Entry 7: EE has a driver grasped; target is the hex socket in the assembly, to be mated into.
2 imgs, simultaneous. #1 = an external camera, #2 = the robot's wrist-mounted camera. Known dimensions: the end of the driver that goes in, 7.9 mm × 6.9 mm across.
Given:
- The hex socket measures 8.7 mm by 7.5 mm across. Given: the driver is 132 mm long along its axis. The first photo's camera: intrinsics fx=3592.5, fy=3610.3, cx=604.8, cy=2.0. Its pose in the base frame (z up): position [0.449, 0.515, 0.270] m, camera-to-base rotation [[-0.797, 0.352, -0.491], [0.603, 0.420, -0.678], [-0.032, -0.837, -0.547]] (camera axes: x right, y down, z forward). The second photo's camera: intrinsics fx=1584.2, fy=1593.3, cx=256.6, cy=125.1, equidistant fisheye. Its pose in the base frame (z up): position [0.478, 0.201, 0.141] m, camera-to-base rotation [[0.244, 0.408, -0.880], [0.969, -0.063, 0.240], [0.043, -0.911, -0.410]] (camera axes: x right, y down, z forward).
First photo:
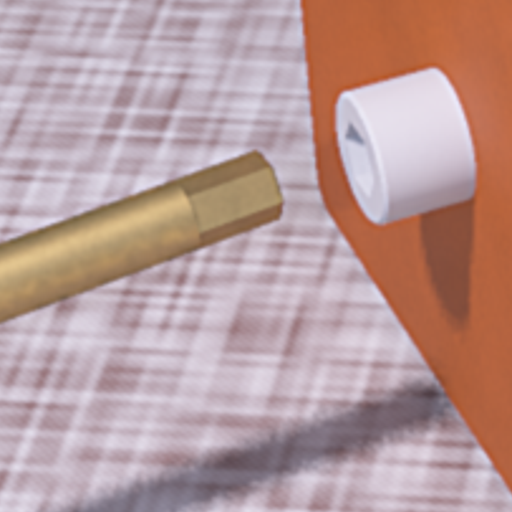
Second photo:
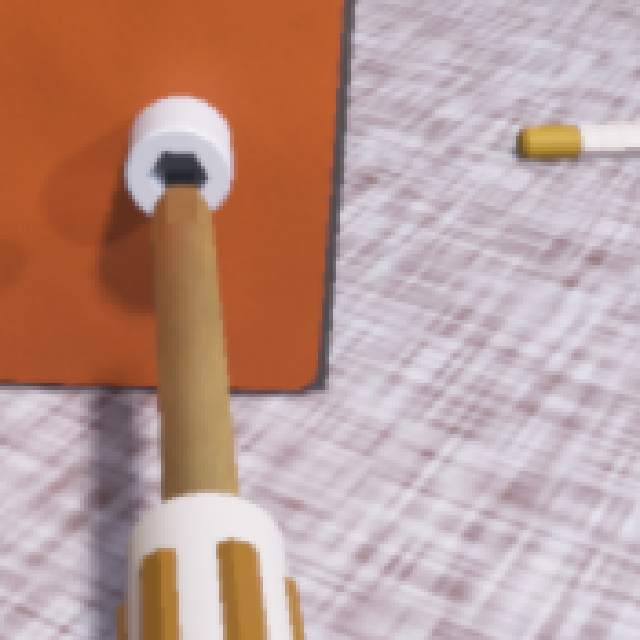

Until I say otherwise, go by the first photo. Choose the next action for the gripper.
Tilt the driver's rear end 4° toward the top of the picture, pivoting on its leading end. Turn it 3° clockwise, as seen from its rear end. Move the driver 0.8 mm to the far side. Then slide it straight in.
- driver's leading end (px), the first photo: (271, 183)
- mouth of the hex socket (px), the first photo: (359, 159)
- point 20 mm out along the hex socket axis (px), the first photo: (183, 209)
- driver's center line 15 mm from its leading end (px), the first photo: (141, 231)
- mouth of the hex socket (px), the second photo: (178, 176)
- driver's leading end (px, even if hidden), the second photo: (181, 207)
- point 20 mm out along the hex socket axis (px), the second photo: (174, 246)
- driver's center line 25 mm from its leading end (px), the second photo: (188, 313)
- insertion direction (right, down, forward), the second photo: [-0.02, -0.41, 0.91]
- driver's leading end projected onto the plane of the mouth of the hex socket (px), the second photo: (182, 173)
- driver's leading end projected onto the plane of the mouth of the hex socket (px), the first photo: (361, 157)
